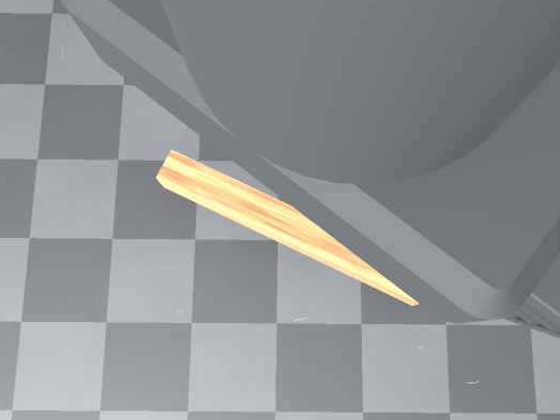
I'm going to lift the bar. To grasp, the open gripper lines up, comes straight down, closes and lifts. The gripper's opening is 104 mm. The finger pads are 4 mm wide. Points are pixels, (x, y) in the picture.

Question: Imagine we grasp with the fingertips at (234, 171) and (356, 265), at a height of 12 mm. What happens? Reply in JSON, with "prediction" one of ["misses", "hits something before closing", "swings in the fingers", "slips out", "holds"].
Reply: {"prediction": "hits something before closing"}
